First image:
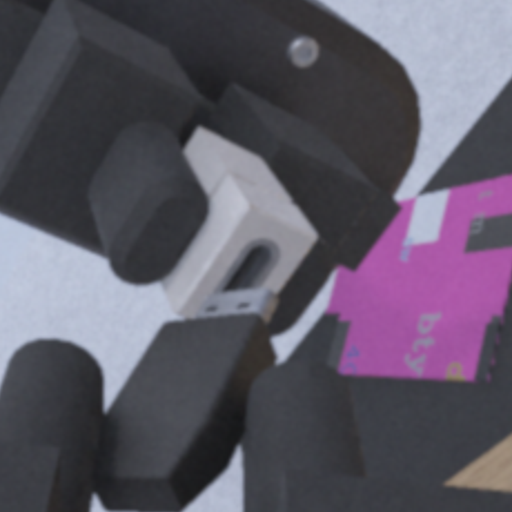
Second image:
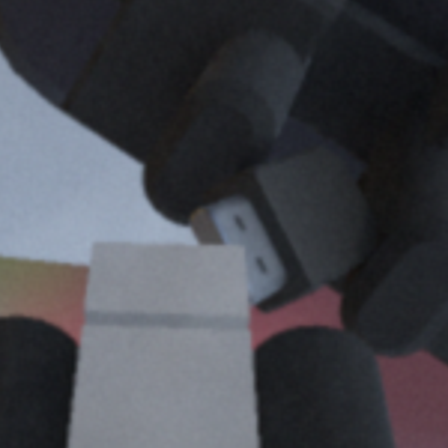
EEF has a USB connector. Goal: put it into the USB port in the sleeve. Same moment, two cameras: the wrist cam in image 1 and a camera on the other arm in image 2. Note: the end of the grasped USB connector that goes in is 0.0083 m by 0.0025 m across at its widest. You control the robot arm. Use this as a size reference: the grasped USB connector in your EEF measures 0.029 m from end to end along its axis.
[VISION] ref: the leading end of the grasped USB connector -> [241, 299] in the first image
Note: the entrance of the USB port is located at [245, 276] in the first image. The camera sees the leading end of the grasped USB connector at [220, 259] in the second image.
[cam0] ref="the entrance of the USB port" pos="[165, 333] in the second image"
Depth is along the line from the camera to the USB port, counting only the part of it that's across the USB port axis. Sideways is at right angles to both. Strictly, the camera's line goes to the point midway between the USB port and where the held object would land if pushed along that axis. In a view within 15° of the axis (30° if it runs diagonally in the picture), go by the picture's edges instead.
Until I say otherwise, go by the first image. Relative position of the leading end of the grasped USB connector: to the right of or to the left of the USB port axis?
Left
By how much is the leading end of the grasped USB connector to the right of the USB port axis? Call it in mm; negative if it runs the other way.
-2
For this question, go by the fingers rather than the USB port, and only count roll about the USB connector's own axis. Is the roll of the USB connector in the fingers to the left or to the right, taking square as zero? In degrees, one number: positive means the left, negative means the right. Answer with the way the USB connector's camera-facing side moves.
25
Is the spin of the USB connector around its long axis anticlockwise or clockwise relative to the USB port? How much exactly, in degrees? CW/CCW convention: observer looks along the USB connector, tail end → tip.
36° clockwise
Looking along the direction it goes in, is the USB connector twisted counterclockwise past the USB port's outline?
No.
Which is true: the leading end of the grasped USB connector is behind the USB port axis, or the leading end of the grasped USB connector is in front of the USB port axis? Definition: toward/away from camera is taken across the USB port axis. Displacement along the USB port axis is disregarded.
In front
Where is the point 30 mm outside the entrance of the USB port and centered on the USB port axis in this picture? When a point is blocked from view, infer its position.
[344, 456]
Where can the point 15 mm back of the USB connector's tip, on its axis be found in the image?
[192, 389]
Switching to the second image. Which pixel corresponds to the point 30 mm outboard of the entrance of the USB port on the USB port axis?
[170, 127]
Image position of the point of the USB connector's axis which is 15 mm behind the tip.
[291, 225]
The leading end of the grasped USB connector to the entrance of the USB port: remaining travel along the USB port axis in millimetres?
8 mm
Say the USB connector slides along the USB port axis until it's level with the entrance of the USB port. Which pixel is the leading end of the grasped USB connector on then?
[223, 328]
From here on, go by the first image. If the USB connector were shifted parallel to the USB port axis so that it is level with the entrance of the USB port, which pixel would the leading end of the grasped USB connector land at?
[220, 259]
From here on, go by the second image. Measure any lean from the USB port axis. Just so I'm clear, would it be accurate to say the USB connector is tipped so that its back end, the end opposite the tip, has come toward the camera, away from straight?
No
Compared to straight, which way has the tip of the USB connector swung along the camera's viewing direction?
Toward the camera
